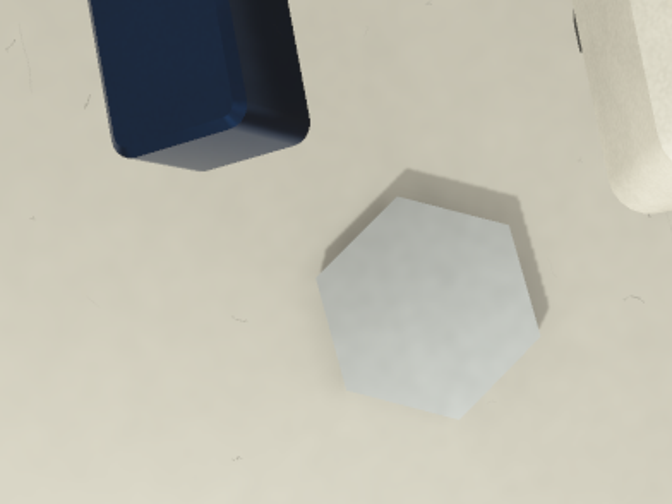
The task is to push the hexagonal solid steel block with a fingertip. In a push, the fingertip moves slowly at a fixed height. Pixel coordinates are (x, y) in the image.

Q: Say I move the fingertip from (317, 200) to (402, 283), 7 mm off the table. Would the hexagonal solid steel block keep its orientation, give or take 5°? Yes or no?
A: Yes
